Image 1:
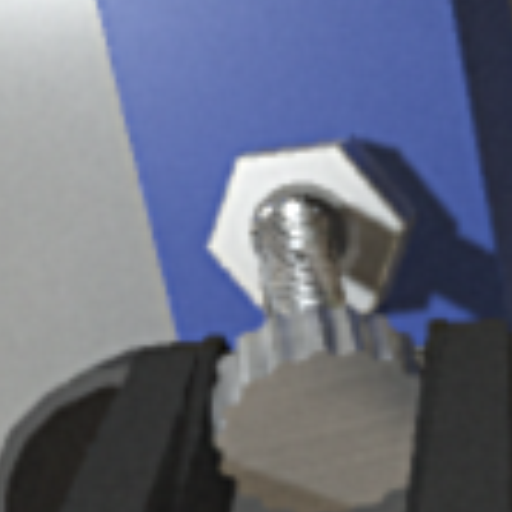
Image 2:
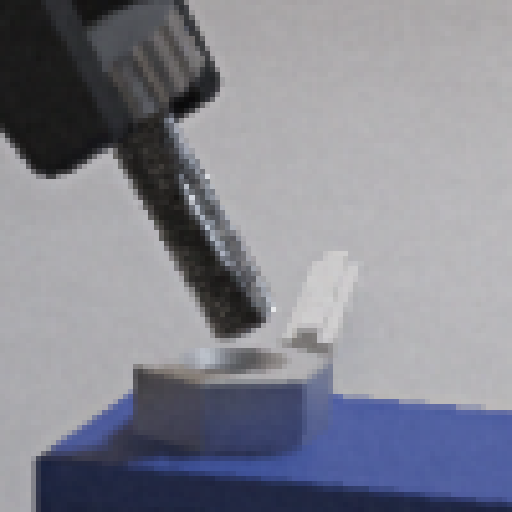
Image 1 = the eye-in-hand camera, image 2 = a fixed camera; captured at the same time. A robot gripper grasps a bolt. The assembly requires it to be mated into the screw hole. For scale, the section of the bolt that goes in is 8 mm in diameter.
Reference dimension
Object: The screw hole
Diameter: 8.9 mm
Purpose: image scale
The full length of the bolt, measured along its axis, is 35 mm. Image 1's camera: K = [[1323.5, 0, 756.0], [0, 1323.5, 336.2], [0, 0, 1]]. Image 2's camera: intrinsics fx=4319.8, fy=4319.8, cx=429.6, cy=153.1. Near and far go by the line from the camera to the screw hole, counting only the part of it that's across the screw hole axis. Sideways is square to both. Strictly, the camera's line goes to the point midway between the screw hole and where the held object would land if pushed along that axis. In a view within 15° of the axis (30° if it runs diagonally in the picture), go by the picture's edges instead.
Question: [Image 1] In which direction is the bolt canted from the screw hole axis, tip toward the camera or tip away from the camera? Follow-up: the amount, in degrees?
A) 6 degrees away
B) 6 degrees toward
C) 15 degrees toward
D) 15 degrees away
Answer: A
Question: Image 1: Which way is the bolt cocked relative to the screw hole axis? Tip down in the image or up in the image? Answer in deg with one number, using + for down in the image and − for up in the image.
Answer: -29
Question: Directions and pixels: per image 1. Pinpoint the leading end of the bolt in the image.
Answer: (291, 230)
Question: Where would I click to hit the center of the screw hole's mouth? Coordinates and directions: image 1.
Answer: (305, 236)
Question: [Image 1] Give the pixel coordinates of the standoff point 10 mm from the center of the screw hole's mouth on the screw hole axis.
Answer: (277, 252)
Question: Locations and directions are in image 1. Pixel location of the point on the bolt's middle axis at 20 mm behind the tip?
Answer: (312, 337)
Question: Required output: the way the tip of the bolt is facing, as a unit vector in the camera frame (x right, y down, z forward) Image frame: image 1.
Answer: [-0.36, -0.58, 0.73]
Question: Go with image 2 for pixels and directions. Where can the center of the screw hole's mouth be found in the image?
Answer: (233, 360)
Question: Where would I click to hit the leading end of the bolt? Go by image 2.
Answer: (246, 322)
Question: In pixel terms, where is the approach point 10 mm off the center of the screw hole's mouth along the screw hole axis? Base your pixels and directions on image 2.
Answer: (235, 269)
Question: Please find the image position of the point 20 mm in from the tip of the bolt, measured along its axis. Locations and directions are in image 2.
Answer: (161, 167)
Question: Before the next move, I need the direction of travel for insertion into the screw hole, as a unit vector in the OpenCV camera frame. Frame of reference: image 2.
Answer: [-0.03, 0.98, 0.17]
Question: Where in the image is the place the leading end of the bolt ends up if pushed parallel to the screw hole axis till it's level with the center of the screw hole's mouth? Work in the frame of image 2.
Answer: (245, 361)
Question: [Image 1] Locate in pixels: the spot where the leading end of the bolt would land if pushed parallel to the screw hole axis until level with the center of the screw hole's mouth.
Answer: (303, 223)
